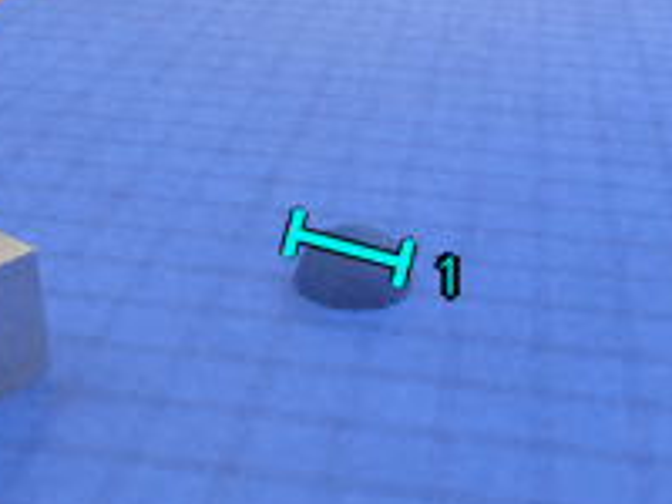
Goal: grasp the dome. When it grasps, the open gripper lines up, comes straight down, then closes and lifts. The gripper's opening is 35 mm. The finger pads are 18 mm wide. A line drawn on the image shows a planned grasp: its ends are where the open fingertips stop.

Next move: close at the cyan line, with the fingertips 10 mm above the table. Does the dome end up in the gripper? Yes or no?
No
